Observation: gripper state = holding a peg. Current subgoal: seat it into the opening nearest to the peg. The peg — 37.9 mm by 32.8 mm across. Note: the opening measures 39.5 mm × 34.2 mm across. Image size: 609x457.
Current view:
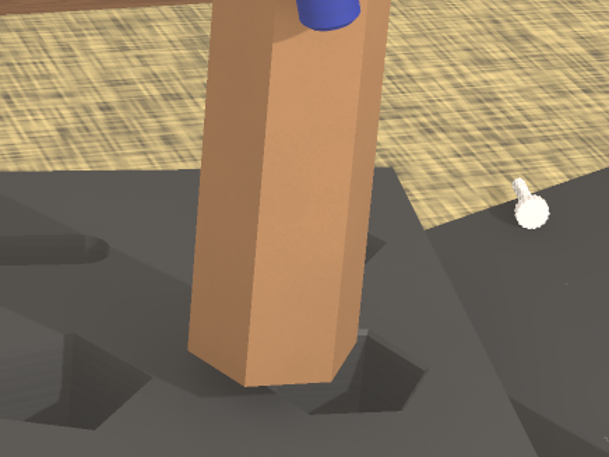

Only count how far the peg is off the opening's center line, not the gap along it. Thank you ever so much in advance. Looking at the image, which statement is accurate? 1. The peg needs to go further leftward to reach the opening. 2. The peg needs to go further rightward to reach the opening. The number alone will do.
2

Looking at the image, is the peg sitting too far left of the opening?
Yes

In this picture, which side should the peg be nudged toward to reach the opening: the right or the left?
It should be nudged toward the right.

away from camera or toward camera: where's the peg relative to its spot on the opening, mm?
toward camera, 4.8 mm

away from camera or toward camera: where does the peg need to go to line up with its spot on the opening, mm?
away from camera, 4.8 mm

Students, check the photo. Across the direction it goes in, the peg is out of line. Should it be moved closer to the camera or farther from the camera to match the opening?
Farther
